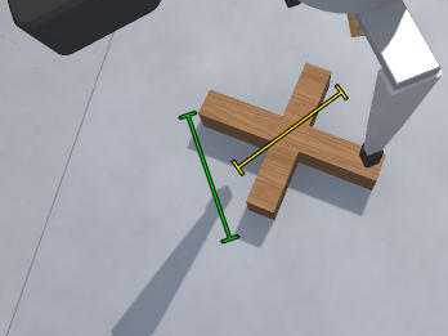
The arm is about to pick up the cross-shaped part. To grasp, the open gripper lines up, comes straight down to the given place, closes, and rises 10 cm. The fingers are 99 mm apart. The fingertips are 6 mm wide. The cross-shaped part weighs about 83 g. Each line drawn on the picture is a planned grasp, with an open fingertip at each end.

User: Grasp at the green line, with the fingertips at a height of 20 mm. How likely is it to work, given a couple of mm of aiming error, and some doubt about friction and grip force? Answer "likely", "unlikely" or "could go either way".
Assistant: unlikely
